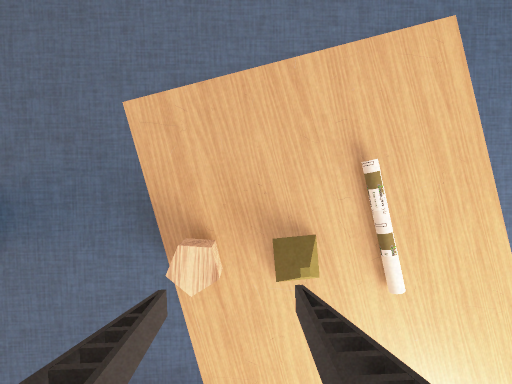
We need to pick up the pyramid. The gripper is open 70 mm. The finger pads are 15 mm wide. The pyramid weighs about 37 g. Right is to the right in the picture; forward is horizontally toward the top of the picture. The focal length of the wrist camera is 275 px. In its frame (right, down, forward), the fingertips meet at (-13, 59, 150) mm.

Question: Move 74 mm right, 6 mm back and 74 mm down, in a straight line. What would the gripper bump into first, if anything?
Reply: Nothing
